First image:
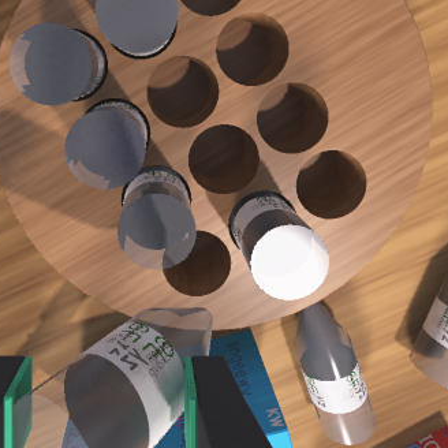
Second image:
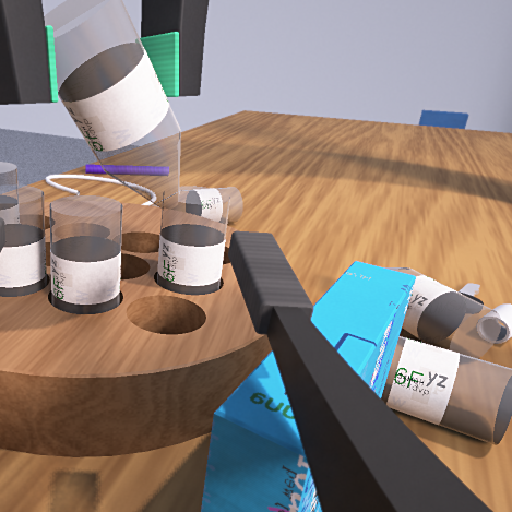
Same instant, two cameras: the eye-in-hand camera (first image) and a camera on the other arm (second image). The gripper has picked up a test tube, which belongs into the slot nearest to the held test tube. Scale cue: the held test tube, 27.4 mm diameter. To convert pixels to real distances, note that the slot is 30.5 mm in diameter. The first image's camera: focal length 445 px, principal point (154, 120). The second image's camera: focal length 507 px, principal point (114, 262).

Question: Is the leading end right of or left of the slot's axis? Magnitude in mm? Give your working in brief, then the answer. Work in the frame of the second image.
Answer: Leading end at (169, 203), slot at (165, 313)
Gap along the axis ≈ 43.9 mm
Pushed straight in, it lands at (161, 313)
Its miss has a component of 4.2 px left
Scale that way ≈ 2.63 px/mm
Offset = 4.2 / 2.63 = 1.6 mm
So: Left, 1.6 mm
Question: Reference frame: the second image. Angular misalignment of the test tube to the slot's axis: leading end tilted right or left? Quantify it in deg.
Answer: Right, 25°
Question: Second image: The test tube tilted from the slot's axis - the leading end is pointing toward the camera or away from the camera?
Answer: Away
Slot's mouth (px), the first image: (196, 263)
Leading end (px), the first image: (204, 317)
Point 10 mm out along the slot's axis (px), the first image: (198, 274)
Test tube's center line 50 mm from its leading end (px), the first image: (109, 405)
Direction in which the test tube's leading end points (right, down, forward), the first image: [0.56, -0.07, 0.82]
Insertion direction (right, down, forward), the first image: [0.00, -0.11, 0.99]
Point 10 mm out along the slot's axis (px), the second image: (167, 290)
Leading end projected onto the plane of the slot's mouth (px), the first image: (193, 262)
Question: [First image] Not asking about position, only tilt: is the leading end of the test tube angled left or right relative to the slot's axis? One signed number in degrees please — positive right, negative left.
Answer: 33
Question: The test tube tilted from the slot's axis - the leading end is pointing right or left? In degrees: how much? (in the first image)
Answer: Right, 33°
